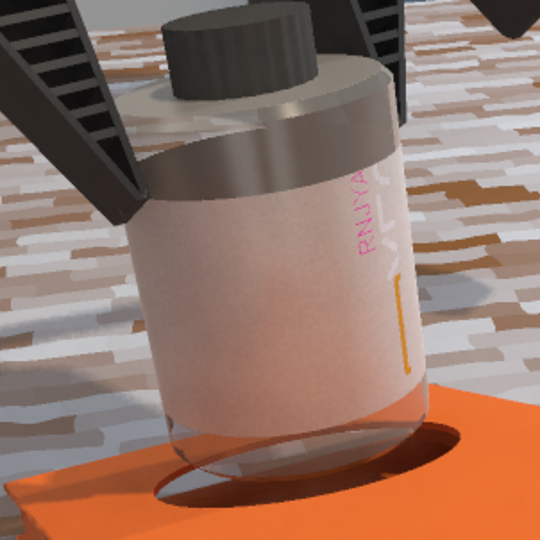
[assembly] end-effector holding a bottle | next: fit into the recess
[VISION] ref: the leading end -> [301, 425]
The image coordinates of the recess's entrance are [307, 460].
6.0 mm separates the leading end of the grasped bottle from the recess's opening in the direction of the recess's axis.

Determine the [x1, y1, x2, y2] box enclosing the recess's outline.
[154, 420, 460, 508]
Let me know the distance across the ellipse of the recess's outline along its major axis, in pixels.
312
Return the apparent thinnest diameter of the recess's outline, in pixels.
66
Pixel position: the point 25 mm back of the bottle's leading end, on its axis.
[282, 311]
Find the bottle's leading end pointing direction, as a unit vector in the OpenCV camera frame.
[0.13, 0.88, 0.45]
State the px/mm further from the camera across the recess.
1.0
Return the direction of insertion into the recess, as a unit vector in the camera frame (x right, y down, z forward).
[0.18, 0.96, 0.23]
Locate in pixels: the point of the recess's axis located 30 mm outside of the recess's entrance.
[279, 314]
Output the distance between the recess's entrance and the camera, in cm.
27.1 cm
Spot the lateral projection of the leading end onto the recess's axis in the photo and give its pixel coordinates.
[301, 432]
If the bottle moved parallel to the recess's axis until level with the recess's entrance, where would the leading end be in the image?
[306, 453]
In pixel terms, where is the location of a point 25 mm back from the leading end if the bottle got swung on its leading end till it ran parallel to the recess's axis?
[278, 305]
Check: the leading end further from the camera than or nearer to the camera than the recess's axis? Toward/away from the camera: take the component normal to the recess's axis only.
Further
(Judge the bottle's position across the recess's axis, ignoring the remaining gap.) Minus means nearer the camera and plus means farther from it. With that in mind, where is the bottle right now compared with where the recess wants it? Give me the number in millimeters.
+8 mm
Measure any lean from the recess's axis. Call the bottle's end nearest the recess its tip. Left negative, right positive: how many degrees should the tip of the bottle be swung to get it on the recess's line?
2°
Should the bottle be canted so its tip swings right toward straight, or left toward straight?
Right
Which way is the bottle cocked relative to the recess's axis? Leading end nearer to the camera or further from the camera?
Further
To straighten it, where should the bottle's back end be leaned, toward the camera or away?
It should be leaned away from the camera.
